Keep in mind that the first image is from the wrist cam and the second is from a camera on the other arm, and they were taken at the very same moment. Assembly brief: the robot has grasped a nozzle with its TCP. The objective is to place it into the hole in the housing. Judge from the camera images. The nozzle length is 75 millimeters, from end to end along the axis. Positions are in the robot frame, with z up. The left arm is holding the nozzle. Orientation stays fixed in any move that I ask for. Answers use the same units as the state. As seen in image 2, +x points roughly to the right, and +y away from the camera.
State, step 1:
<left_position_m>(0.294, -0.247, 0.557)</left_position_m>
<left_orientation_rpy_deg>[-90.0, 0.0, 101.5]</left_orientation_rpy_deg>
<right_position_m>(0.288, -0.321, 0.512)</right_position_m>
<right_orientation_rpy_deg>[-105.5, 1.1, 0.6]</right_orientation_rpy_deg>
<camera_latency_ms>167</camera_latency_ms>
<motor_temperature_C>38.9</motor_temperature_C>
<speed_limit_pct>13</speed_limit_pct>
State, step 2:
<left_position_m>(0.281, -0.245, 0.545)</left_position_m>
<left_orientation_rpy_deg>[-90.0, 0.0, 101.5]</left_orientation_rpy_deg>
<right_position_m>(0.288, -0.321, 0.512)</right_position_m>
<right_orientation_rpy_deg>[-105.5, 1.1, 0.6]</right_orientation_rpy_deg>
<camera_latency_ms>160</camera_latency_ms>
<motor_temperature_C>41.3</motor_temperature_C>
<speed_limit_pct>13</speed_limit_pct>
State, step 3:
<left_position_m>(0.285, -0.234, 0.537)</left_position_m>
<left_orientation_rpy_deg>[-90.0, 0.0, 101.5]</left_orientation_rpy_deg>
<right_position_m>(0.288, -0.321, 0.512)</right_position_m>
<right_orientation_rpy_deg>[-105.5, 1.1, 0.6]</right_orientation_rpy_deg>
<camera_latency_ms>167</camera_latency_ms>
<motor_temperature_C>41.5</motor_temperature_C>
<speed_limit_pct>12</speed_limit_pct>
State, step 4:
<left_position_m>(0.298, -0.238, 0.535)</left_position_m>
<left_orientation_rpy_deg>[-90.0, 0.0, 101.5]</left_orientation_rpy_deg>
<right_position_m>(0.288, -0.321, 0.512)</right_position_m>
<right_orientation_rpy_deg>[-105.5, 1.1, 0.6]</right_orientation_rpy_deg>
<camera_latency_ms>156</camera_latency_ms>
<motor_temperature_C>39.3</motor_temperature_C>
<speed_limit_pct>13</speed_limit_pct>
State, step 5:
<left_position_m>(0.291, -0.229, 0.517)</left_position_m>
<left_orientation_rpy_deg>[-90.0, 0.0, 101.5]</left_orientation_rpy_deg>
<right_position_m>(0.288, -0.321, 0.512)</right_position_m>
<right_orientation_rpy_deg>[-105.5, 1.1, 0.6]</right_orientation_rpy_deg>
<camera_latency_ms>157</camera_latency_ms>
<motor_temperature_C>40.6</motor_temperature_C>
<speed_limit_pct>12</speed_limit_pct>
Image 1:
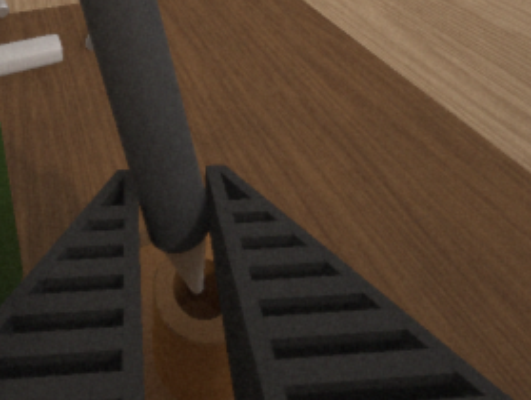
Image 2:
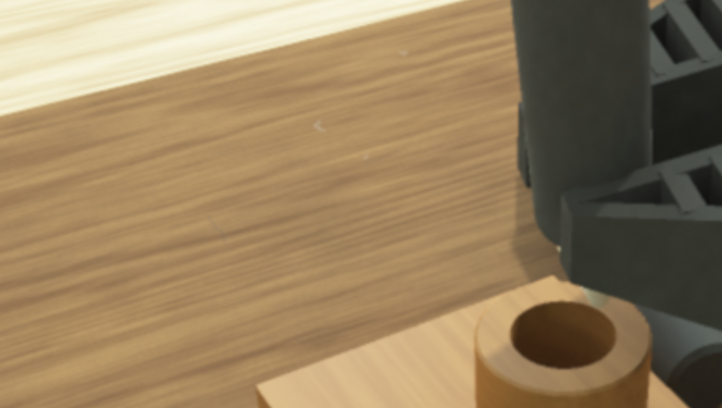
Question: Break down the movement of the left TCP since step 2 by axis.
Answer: (0.010, 0.016, -0.028)

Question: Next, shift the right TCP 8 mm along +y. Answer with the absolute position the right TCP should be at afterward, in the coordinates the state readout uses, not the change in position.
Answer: (0.288, -0.313, 0.512)

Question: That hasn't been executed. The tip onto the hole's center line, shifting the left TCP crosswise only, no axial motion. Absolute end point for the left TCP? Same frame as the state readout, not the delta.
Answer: (0.287, -0.228, 0.517)
